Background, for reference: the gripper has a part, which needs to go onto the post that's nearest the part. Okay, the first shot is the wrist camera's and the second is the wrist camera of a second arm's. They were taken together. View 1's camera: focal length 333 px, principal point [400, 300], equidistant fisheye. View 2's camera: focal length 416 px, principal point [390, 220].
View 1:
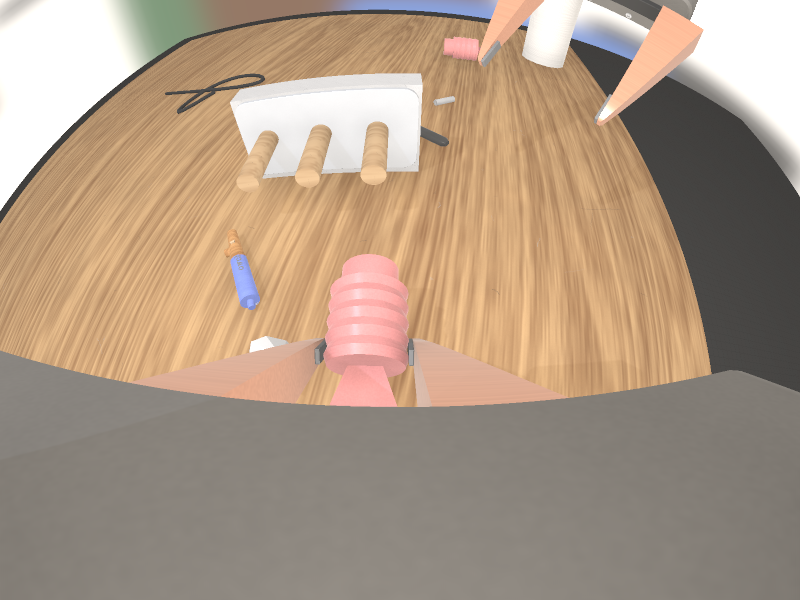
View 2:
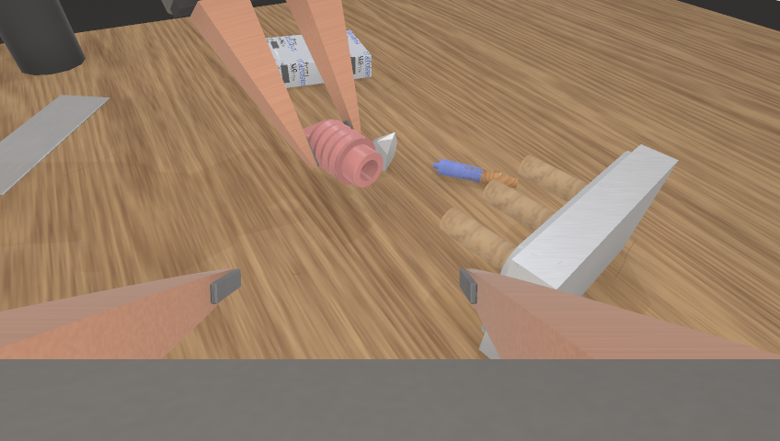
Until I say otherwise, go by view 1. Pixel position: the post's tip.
[373, 175]
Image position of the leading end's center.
[370, 270]
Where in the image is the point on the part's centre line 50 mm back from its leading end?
[365, 369]
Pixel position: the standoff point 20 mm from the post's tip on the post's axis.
[371, 197]
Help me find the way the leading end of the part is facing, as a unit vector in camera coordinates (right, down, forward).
[0.00, -0.87, 0.49]
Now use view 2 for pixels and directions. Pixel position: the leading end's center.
[369, 170]
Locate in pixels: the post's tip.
[448, 218]
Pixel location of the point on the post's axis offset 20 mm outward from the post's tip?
[424, 202]
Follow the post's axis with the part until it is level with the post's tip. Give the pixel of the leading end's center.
[445, 223]
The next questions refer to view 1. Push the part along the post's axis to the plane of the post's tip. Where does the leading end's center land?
[376, 178]
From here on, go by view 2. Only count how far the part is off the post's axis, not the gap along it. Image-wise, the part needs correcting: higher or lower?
Higher
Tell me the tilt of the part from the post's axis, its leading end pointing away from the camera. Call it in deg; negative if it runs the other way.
0
